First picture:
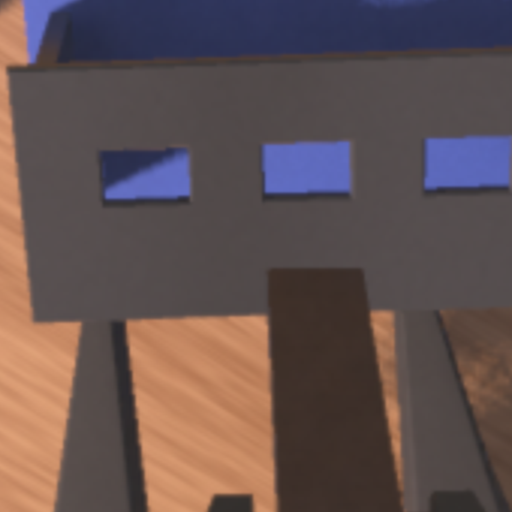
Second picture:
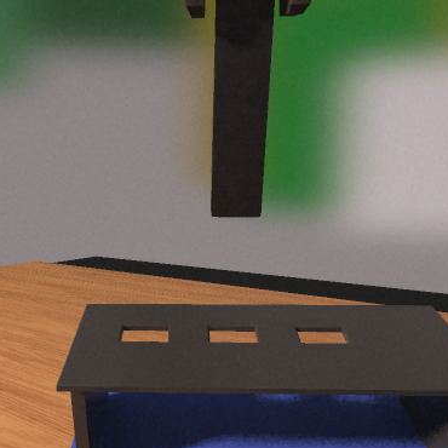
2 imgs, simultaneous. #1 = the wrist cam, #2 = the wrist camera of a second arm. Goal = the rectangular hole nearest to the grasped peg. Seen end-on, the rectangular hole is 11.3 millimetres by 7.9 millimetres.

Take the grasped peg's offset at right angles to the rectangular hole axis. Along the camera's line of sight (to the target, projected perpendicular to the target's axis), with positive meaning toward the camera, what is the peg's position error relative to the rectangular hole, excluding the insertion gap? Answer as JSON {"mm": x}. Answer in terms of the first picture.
{"mm": 0.8}
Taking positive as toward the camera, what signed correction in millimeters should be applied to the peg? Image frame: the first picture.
-0.8 mm
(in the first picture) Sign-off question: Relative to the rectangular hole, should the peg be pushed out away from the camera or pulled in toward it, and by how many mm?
Out away from the camera, 0.8 mm
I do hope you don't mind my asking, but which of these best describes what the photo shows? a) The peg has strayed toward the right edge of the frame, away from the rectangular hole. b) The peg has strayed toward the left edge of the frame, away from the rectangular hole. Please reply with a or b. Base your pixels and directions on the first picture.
b
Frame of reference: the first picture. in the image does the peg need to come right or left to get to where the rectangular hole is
right
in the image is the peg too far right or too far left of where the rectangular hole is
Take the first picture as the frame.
too far left
